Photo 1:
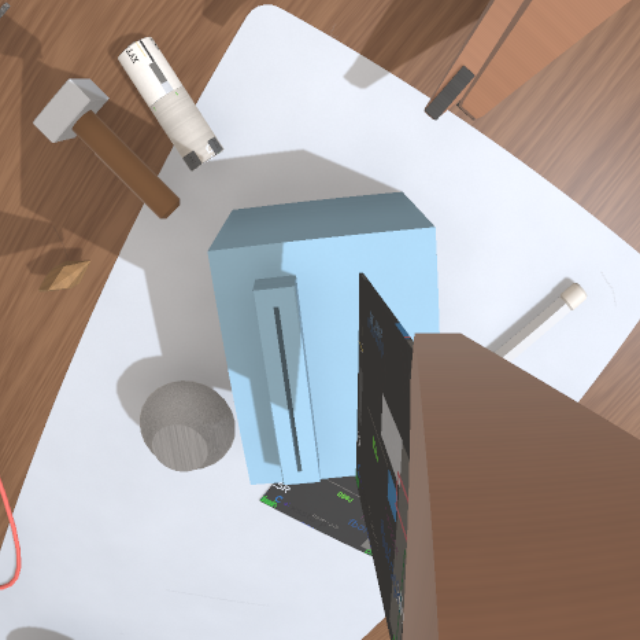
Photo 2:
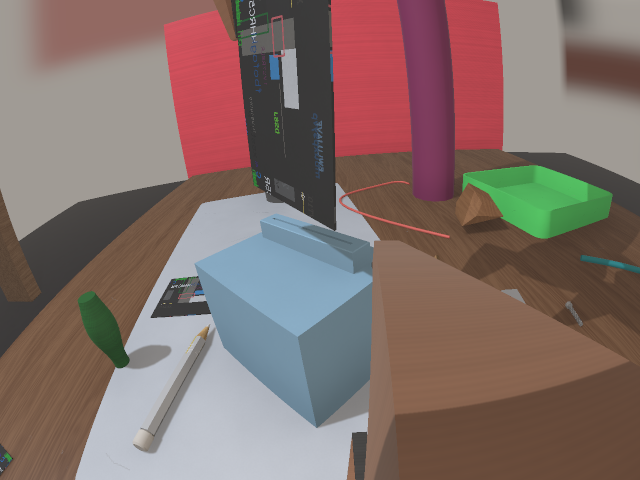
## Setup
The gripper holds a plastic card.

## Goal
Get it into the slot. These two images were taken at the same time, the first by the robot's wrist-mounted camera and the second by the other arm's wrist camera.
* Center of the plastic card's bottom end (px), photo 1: (359, 382)
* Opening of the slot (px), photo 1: (288, 395)
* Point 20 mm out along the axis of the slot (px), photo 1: (286, 432)
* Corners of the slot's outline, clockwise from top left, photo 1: (273, 310), (279, 309), (301, 469), (297, 469)
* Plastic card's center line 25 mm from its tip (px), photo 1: (373, 423)
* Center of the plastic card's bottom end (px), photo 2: (288, 204)
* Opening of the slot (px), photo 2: (307, 229)
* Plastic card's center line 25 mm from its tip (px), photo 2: (282, 141)
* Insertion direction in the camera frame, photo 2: [0.10, 0.89, 0.44]
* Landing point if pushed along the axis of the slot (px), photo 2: (295, 253)
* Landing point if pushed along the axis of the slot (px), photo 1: (353, 345)
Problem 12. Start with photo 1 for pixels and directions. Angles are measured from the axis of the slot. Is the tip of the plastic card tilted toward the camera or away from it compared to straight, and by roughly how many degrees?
Away from the camera, 7.6°
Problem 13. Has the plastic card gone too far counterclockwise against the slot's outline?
No
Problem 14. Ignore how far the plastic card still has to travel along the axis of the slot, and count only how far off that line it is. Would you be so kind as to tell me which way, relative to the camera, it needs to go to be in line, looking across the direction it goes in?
Away from the camera
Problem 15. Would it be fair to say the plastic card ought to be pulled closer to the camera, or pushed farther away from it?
pushed
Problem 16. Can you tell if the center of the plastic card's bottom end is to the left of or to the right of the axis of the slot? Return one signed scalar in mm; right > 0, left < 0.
18.9
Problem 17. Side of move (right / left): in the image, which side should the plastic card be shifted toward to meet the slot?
Left
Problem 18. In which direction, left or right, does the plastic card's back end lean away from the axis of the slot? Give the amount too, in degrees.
2.0° right
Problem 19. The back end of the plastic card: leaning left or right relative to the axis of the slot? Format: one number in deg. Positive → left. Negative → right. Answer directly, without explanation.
-2.0
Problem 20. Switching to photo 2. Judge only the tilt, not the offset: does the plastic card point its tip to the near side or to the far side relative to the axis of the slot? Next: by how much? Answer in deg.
7.4° to the far side
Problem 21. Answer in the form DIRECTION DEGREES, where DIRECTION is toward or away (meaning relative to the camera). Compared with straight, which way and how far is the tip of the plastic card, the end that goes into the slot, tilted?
away 7.4
